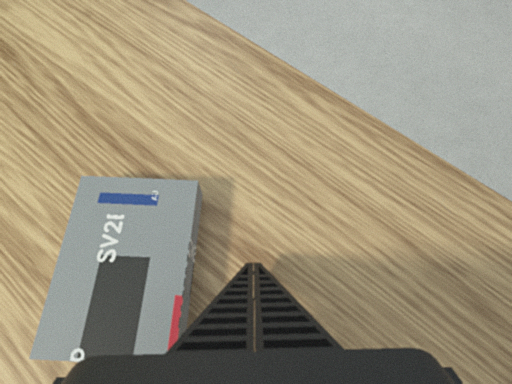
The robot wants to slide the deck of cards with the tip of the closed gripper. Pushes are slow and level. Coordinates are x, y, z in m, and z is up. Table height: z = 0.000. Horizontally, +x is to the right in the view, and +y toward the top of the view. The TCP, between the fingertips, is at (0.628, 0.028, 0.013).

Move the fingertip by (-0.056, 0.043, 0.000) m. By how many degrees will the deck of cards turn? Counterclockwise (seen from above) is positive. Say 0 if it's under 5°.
34

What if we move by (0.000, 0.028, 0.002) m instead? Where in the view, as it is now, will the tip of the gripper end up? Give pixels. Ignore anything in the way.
(253, 212)
